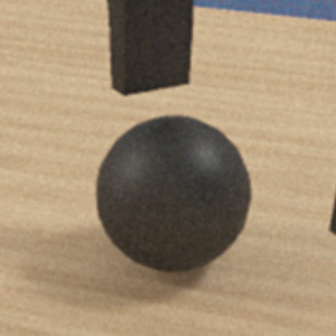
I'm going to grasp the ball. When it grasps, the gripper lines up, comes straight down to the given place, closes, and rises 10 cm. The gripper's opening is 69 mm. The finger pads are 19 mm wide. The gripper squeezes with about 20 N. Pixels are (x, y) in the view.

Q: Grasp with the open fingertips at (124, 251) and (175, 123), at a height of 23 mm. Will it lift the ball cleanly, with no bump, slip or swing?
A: Yes
